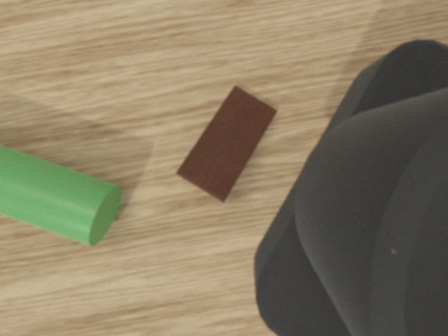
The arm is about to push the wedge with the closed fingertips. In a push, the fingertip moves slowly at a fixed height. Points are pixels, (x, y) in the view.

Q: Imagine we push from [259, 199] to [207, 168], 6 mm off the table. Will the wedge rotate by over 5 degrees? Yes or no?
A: Yes

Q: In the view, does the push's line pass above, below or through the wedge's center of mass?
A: Below it

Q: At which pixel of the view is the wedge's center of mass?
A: [222, 152]

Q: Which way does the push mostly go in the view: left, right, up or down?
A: left
